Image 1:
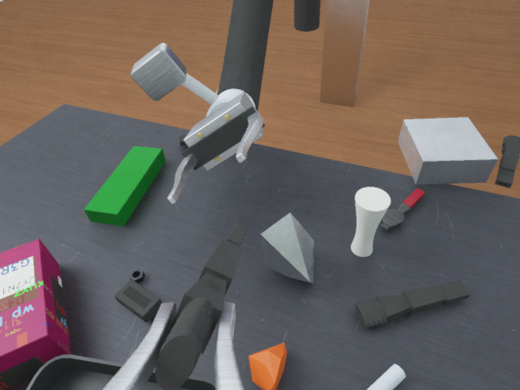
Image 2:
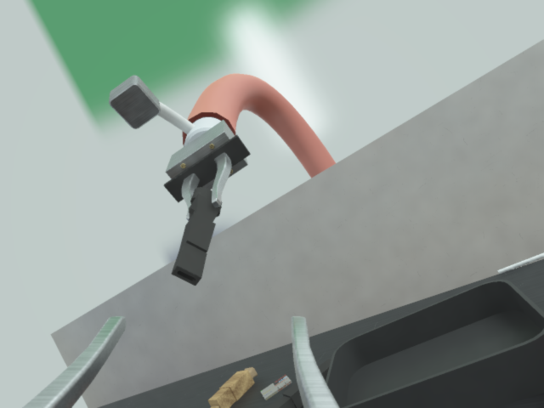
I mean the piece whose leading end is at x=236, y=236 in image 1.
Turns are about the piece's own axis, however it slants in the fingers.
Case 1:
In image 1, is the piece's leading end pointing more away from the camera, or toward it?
Away

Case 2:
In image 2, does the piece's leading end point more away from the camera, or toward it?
Toward

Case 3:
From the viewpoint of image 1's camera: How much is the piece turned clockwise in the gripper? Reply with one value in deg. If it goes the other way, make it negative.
+23.0

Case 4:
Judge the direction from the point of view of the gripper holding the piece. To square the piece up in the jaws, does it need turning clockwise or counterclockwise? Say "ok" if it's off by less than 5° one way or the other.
Counterclockwise

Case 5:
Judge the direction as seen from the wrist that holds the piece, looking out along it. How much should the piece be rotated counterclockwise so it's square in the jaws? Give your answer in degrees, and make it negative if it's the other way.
+23.0
